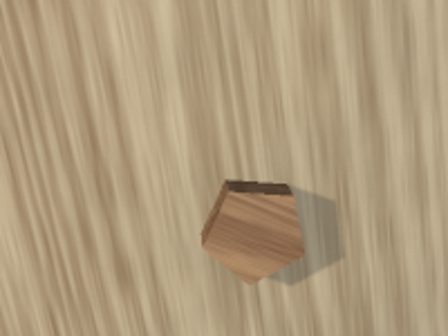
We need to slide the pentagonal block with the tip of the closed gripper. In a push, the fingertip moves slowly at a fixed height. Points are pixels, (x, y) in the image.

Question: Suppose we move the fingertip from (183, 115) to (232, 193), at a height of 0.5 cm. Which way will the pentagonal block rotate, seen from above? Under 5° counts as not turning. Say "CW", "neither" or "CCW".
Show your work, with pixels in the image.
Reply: In the image, it goes mostly down.
The center of mass is at (253, 228).
The push's line passes through the center of mass.
Pushing down, through the center of mass, slides it with almost no turn.
Answer: neither
